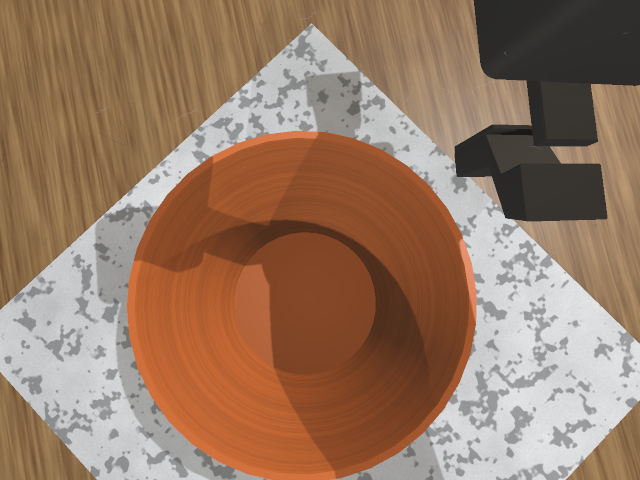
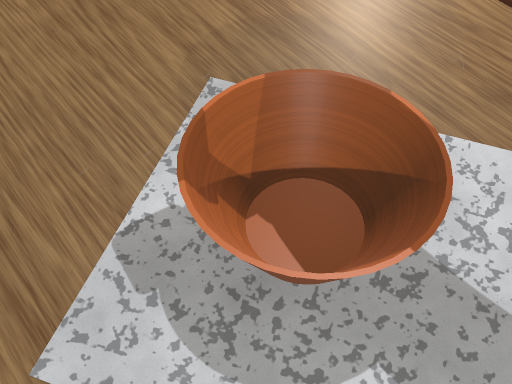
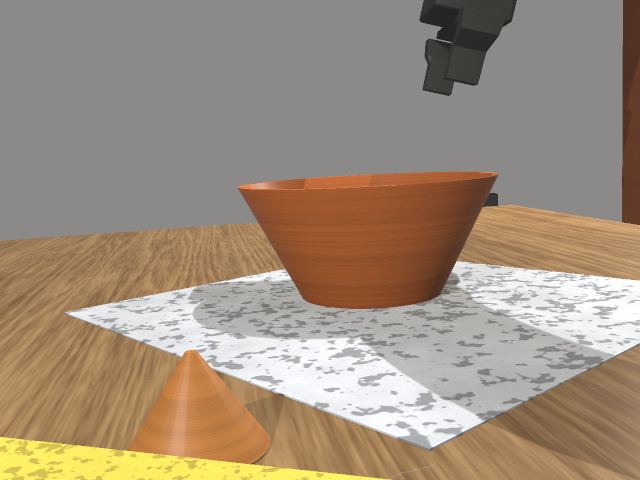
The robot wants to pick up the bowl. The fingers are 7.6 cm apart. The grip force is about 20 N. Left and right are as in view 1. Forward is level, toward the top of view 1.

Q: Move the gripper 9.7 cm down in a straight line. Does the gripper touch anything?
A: Yes
